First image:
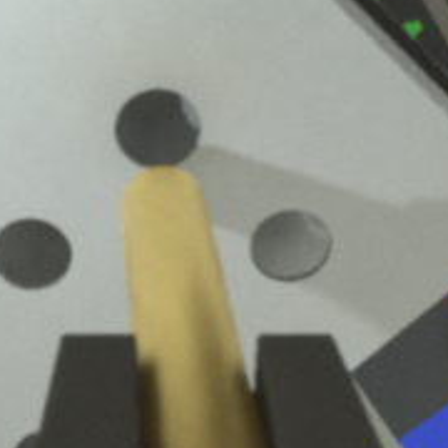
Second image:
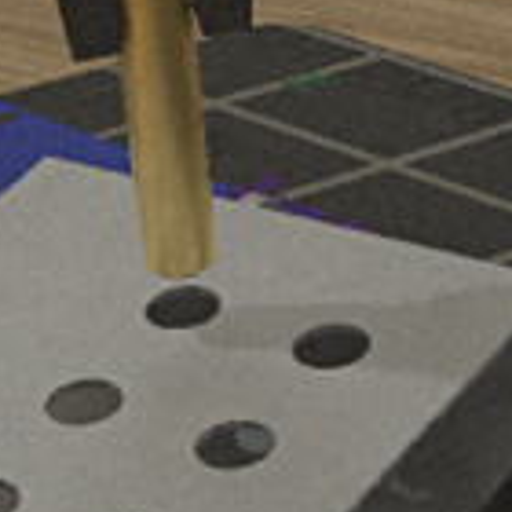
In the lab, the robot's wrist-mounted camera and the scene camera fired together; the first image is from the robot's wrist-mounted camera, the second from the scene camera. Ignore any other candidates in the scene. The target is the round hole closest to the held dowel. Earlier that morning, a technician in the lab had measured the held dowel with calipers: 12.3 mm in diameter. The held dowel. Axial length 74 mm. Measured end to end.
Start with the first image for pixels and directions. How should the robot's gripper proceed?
Tilt the held dowel's rear end 2° to the left, pivoting on its tip. Shift the held dowel 6.0 mm nearer to the camera. Then guide it straight in.
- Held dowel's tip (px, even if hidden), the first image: [161, 201]
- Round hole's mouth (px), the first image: [157, 129]
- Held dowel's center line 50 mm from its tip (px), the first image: [195, 410]
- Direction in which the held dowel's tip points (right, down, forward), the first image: [-0.04, -0.47, 0.88]
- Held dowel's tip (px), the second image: [180, 263]
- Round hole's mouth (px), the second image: [182, 307]
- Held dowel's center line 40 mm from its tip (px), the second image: [157, 53]
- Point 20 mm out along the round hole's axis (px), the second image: [167, 207]
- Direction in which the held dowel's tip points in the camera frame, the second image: [0.10, 0.85, 0.51]
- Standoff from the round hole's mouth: 12.5 mm
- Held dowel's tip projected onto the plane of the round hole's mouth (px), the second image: [190, 326]
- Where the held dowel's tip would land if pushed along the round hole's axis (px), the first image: [159, 166]
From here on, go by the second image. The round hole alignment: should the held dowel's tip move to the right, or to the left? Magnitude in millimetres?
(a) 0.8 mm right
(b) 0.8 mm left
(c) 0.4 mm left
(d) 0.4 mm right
b
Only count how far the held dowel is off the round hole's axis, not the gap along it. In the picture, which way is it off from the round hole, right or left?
right
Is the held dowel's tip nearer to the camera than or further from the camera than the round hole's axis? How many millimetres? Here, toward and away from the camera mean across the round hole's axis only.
Nearer, 5.9 mm
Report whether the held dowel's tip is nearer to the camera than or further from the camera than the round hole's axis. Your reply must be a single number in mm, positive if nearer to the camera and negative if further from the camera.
+5.9
